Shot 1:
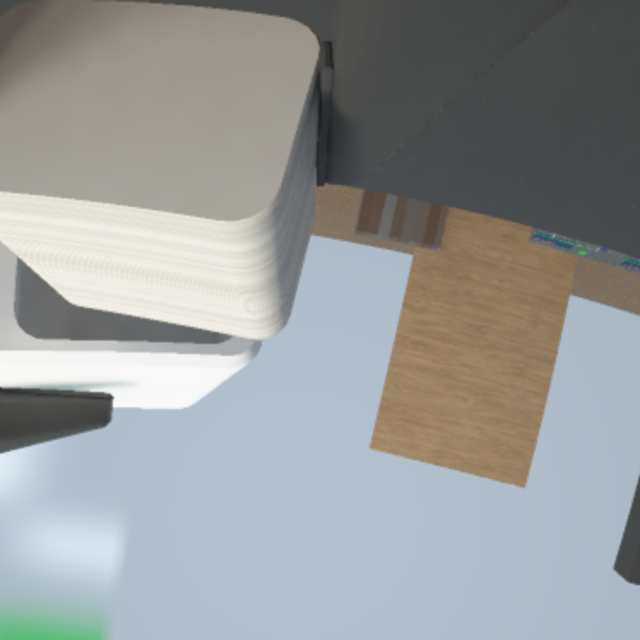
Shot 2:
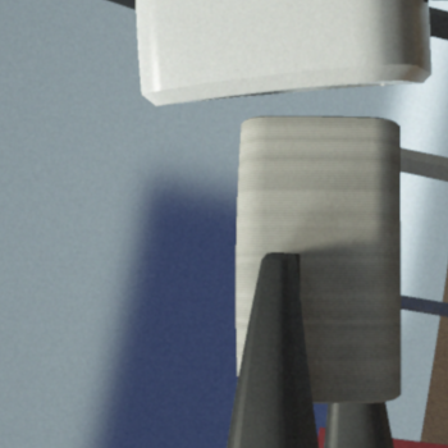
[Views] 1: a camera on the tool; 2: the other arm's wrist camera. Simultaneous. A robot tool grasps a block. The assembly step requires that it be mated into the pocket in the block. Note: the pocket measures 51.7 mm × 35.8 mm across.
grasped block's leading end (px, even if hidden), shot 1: (184, 245)
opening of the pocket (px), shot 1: (131, 265)
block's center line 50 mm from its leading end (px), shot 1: (129, 119)
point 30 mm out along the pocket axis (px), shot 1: (153, 209)
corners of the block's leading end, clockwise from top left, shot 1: (100, 163), (317, 198), (281, 343), (55, 300)
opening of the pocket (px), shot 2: (308, 89)
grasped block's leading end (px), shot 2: (322, 145)
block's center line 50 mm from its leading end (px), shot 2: (321, 349)
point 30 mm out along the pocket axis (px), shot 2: (319, 217)
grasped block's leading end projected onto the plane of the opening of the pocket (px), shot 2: (318, 89)
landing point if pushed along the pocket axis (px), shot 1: (171, 268)

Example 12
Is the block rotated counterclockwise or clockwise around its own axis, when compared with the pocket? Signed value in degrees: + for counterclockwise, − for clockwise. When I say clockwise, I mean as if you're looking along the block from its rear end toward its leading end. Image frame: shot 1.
-14.4

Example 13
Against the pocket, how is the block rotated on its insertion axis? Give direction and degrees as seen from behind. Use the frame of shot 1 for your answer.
Clockwise 14.4°

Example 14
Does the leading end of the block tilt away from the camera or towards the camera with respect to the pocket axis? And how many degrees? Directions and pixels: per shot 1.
away, 8.2°

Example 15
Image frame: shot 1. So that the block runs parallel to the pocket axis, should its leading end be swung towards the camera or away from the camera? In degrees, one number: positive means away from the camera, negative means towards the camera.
-8.2

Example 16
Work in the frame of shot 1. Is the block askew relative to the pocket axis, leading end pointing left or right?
right

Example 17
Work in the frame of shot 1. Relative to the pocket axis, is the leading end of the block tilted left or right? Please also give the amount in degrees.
right, 19.3°

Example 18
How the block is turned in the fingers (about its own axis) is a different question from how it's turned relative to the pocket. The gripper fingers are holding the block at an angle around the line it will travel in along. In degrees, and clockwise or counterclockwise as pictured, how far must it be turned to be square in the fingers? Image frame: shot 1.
14.4 degrees, counterclockwise

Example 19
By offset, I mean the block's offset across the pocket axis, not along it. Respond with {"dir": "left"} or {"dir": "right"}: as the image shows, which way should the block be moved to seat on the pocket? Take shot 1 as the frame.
{"dir": "left"}

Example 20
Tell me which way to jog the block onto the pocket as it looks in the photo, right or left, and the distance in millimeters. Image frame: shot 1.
Left, 8.7 millimeters
